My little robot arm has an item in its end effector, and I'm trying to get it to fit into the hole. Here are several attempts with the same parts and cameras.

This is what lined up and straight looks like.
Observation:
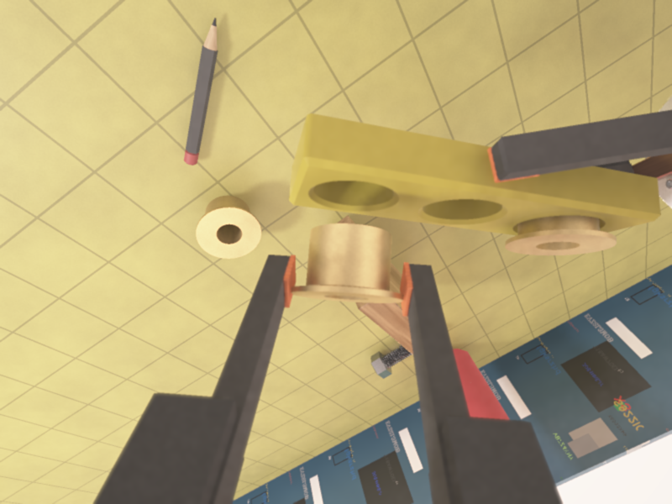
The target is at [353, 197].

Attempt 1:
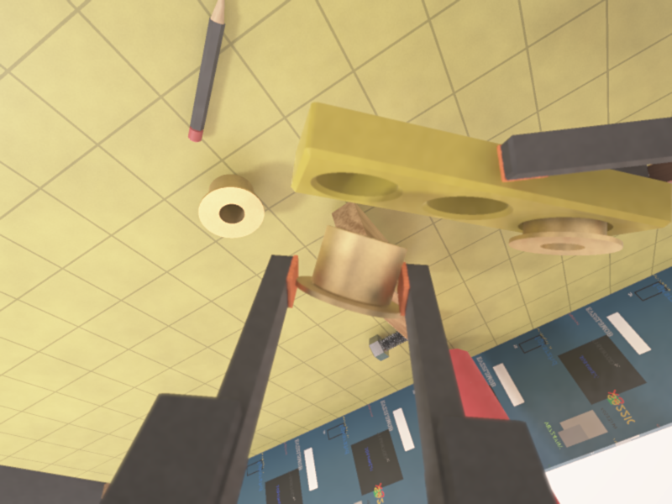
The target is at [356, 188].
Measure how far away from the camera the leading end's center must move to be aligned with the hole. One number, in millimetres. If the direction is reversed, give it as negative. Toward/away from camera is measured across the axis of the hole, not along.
+1
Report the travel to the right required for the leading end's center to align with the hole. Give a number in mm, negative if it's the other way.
-6

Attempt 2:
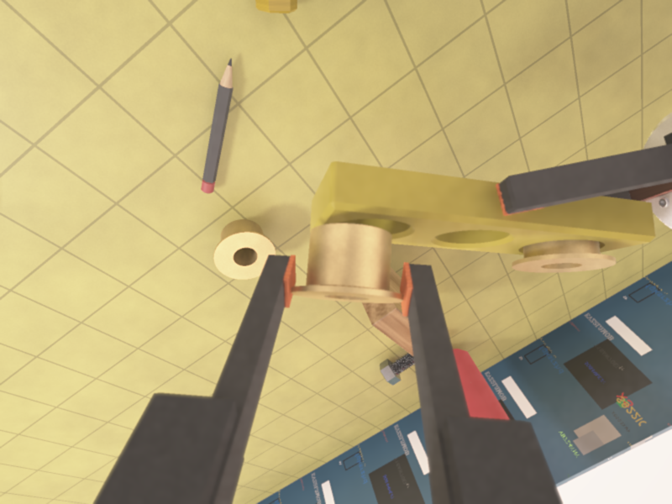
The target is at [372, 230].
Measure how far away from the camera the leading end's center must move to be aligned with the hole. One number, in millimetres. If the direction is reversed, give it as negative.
+15
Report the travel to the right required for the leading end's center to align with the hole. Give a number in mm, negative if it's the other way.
+9

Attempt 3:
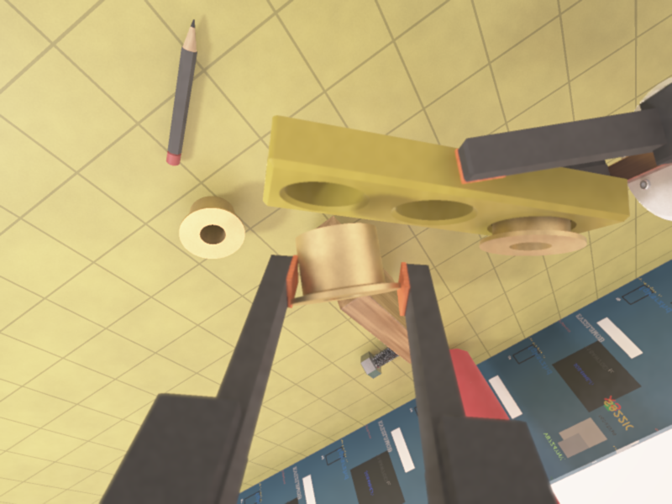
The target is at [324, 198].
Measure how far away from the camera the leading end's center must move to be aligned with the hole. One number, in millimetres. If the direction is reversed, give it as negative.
+2
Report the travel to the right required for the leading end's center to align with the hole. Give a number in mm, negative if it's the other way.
-6

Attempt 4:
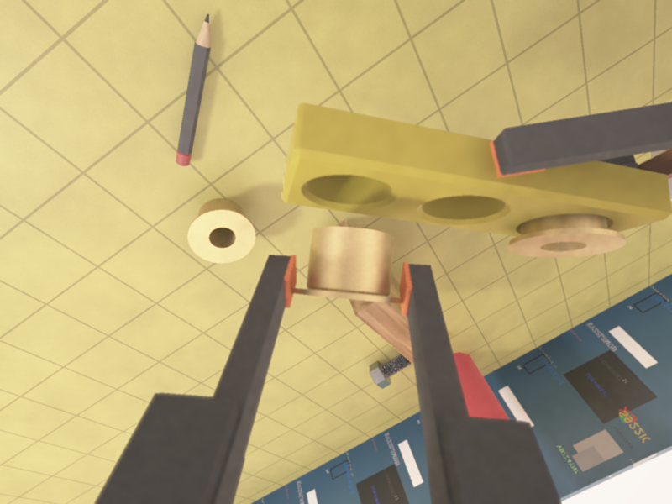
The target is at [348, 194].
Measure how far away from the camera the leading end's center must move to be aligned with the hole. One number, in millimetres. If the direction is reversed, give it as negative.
-7
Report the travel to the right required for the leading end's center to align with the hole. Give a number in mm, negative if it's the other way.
-3
